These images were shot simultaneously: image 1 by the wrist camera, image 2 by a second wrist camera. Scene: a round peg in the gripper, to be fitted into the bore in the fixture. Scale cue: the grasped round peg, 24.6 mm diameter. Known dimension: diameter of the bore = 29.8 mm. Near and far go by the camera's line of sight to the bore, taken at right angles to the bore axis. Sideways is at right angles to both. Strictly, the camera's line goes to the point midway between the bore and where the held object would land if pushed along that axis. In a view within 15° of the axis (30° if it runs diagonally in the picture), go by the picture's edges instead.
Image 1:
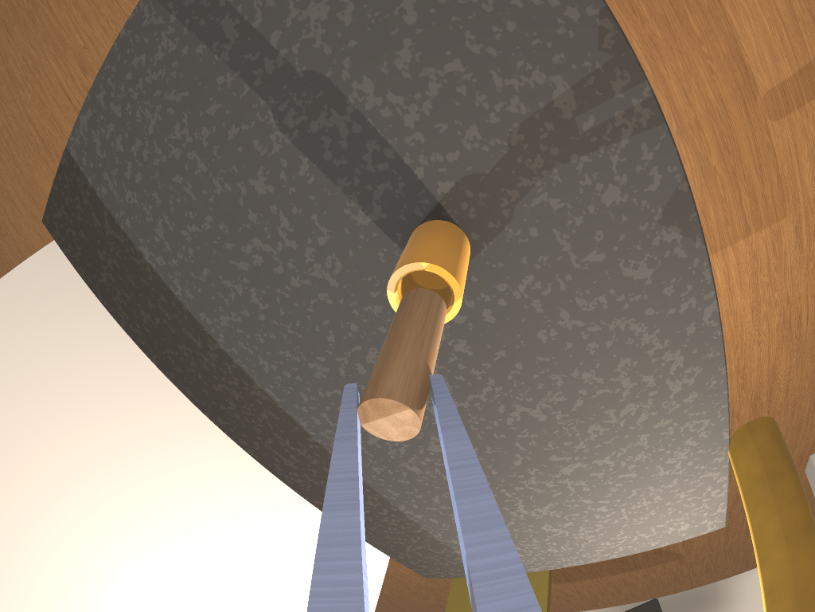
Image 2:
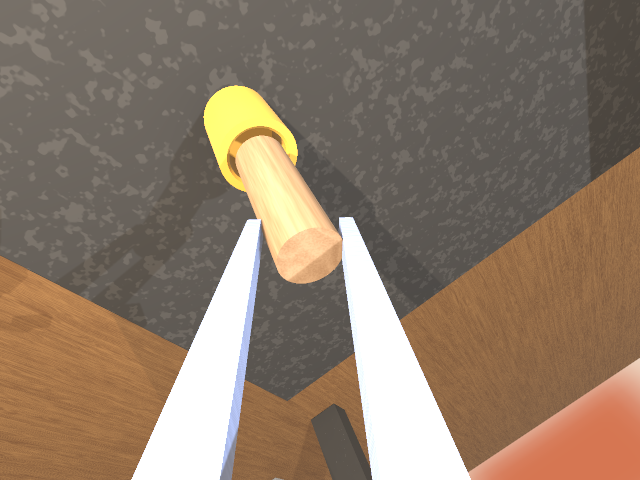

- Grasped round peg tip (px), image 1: (423, 308)
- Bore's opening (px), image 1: (424, 296)
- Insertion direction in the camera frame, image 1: [0.23, -0.56, 0.80]
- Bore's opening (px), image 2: (259, 157)
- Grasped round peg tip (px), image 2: (260, 159)
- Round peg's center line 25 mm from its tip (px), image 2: (273, 184)
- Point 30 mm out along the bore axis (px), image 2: (274, 184)
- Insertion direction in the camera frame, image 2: [-0.35, -0.57, 0.74]
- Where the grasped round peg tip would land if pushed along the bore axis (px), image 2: (257, 153)
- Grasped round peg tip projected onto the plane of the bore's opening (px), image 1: (425, 300)

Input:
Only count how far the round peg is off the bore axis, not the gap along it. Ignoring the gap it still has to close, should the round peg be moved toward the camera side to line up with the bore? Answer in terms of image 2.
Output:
No

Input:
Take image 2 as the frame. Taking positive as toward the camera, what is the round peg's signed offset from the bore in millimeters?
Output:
+2.6 mm

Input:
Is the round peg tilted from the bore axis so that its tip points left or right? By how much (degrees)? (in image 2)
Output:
1° right
